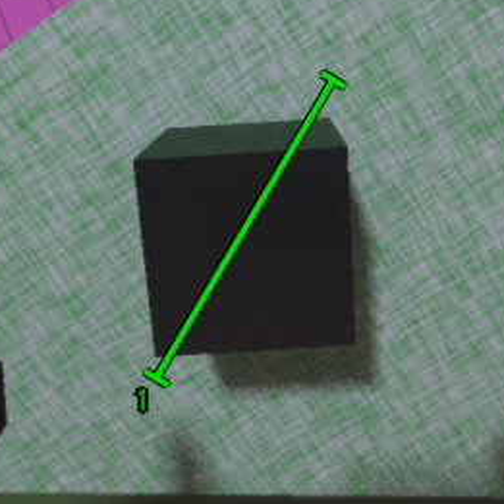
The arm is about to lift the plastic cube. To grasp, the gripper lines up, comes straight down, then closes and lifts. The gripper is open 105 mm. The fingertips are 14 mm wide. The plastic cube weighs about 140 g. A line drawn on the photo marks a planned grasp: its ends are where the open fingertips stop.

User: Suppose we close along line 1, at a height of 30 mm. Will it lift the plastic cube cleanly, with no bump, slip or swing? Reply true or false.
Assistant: true
